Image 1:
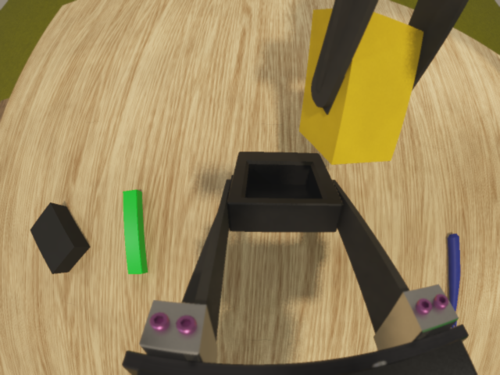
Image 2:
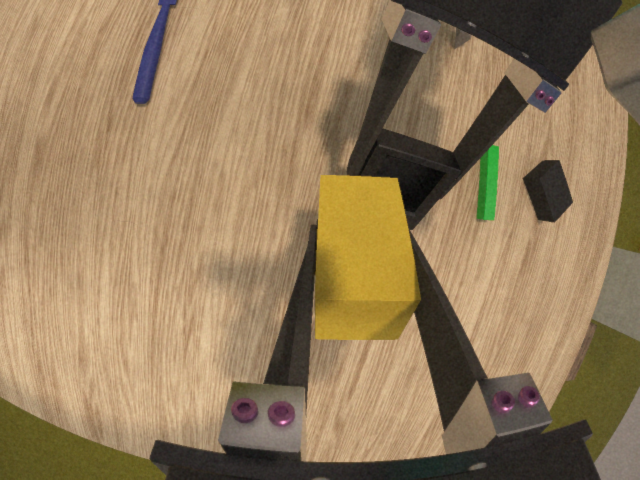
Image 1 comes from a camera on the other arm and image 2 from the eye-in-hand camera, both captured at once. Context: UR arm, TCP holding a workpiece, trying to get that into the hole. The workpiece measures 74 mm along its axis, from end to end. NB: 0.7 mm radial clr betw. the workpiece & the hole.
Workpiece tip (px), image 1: (344, 145)
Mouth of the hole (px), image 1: (282, 177)
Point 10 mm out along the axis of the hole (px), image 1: (283, 162)
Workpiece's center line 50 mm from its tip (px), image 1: (361, 61)
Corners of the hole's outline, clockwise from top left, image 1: (249, 161), (310, 162), (323, 196), (244, 195)
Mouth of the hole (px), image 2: (403, 189)
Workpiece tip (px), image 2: (355, 203)
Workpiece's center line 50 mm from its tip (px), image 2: (360, 276)
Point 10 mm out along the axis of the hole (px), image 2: (405, 200)
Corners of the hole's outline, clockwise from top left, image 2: (388, 157), (446, 175), (414, 214), (361, 202)
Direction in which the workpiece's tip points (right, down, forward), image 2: [0.02, -0.77, 0.63]
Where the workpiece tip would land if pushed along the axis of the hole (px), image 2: (353, 176)
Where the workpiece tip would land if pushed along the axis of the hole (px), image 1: (338, 178)
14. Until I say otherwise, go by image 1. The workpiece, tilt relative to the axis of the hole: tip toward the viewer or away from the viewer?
Away
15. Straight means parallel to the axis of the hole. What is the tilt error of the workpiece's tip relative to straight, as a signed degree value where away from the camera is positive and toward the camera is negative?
+4°
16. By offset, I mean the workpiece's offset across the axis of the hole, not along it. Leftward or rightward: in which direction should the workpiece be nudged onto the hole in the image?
Leftward
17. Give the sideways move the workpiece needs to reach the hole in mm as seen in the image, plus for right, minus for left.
-35 mm
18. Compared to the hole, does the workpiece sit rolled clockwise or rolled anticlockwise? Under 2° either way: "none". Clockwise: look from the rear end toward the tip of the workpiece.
Anticlockwise
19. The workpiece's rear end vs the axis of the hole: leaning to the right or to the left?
Right
